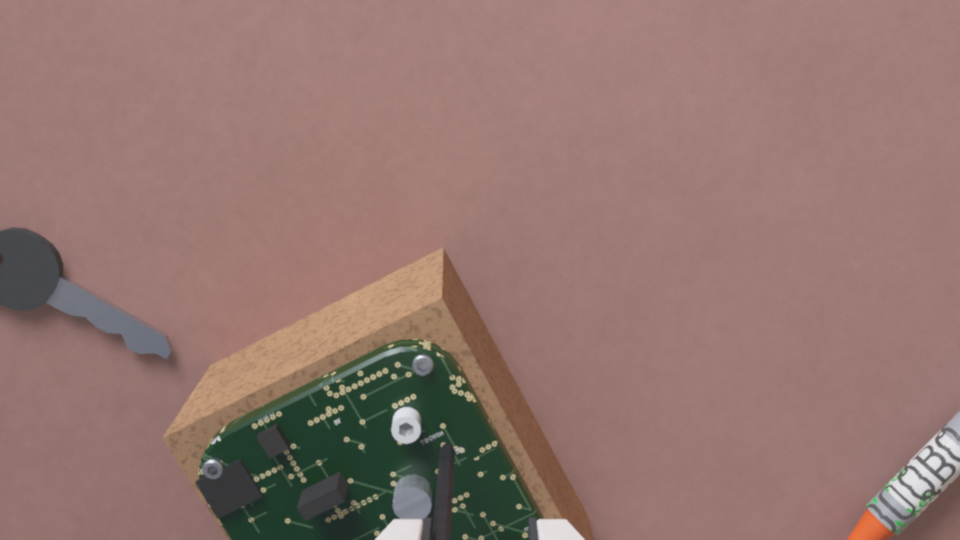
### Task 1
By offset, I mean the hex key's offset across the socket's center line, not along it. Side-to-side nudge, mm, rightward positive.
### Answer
-8.2 mm
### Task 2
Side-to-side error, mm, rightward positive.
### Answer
8.2 mm
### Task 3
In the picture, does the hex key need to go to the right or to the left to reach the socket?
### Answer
It needs to go to the left.
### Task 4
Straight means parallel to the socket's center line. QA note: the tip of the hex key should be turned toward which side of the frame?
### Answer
Left
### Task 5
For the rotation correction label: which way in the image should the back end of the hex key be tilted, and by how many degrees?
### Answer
Right, 2°
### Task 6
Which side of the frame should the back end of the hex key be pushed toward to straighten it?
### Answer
Right
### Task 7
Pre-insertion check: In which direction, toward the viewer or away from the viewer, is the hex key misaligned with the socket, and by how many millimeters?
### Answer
Away from the viewer, 3.1 mm
